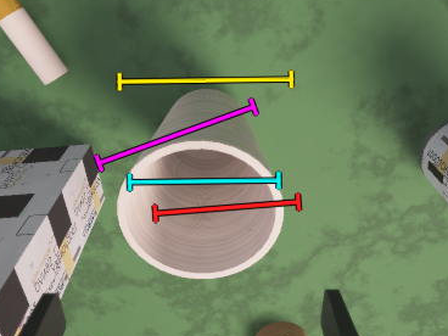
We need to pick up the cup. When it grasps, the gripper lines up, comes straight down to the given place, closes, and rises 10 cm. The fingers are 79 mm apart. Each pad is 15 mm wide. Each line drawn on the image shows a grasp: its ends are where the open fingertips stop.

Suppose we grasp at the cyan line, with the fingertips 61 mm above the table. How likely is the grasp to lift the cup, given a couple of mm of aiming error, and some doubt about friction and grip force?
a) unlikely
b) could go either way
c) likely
c
